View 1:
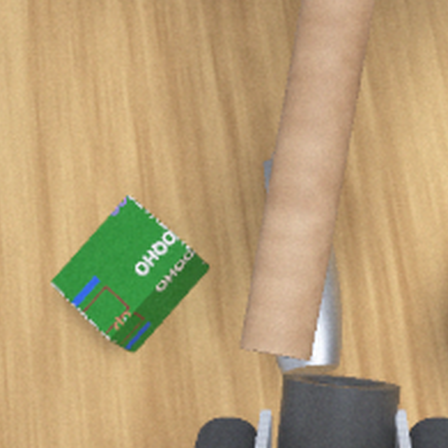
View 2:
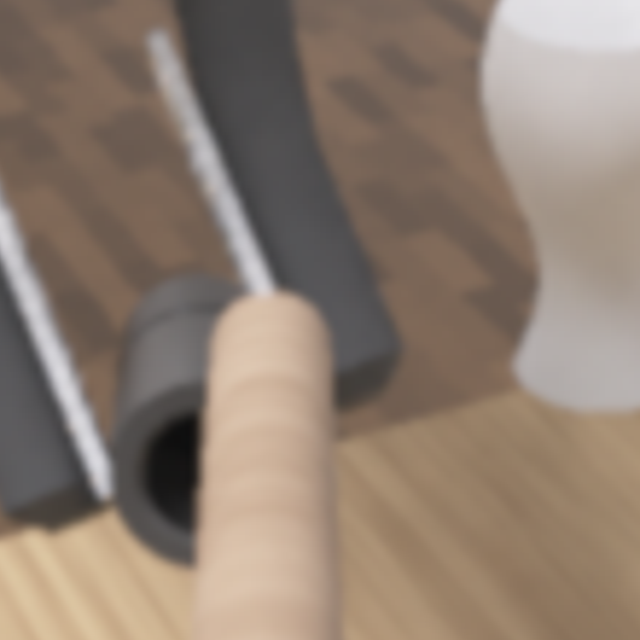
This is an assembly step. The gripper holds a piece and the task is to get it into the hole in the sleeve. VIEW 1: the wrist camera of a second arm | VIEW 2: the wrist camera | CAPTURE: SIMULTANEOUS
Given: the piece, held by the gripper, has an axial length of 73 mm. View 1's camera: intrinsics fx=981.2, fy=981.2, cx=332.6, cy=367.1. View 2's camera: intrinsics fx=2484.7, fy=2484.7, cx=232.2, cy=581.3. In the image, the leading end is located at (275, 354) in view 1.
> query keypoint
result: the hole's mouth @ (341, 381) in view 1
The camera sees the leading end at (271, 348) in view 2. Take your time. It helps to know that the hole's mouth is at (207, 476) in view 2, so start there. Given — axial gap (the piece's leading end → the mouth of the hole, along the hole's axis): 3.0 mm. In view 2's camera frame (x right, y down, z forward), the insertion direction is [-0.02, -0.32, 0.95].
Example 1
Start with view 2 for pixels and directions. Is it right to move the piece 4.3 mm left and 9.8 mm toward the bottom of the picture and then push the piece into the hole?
Not yet. Tilt the piece's tail end 2° right and 7° toward the top of the picture, pivoting on its leading end. Then make that move, and push it straight in.
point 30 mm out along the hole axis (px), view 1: (366, 120)
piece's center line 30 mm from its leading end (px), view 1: (323, 83)
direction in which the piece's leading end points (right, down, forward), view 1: [-0.18, 0.98, -0.01]
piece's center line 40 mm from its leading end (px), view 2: (268, 610)
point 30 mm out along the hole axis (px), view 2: (214, 621)
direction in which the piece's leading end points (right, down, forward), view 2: [0.02, -0.43, 0.90]
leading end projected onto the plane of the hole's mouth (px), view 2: (269, 338)
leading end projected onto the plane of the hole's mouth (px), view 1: (272, 381)

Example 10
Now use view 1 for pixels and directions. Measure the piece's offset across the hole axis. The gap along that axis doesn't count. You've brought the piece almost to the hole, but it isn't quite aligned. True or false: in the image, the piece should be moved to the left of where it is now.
False

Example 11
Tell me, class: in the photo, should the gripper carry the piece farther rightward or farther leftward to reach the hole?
It should carry it farther rightward.
